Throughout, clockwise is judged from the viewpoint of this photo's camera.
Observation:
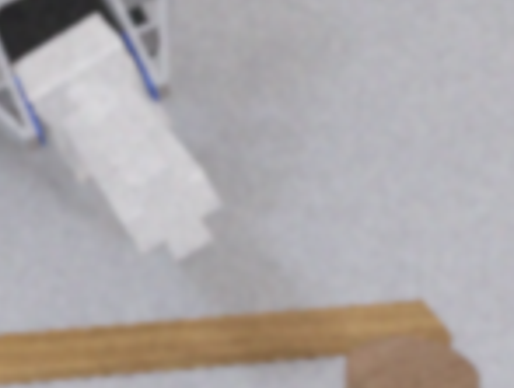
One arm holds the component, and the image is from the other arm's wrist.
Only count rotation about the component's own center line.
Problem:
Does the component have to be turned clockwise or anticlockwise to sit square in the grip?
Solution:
clockwise
